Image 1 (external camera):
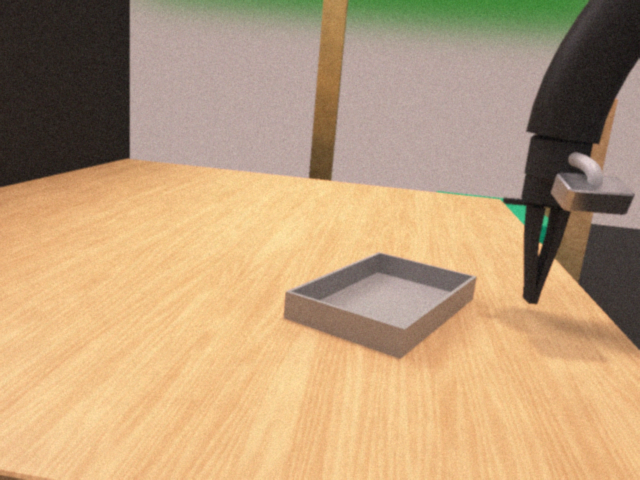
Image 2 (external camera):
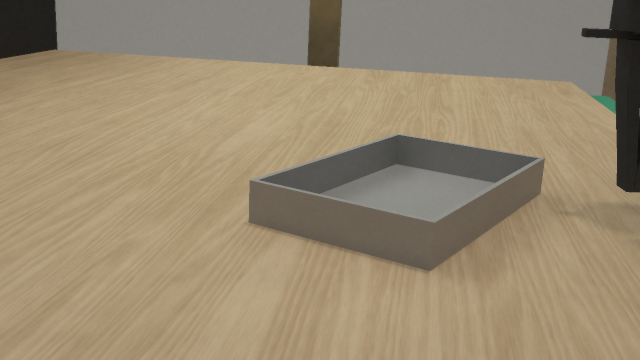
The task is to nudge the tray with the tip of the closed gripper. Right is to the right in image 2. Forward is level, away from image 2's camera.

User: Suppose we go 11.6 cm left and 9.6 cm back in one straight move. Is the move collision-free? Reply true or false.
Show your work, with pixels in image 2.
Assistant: Path of the gripper's tip: (628, 188) to (507, 222)
Height above the table: 1.9 cm to 1.9 cm
Nothing is in the way.
Answer: true
